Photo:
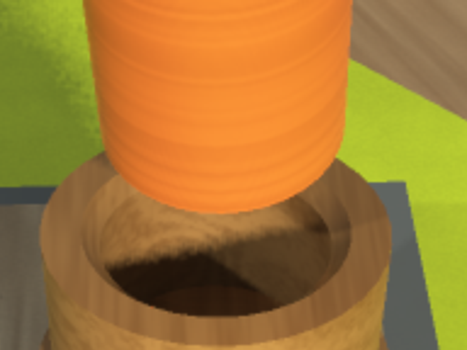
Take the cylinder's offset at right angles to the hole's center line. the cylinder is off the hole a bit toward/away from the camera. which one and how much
away, 1.8 mm
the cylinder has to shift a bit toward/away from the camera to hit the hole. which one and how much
toward, 1.8 mm
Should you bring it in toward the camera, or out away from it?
In toward the camera
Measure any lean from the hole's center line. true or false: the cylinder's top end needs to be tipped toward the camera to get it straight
false
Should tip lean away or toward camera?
toward
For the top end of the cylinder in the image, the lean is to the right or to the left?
left
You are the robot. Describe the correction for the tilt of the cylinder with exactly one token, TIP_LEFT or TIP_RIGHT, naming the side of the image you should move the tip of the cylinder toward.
TIP_LEFT
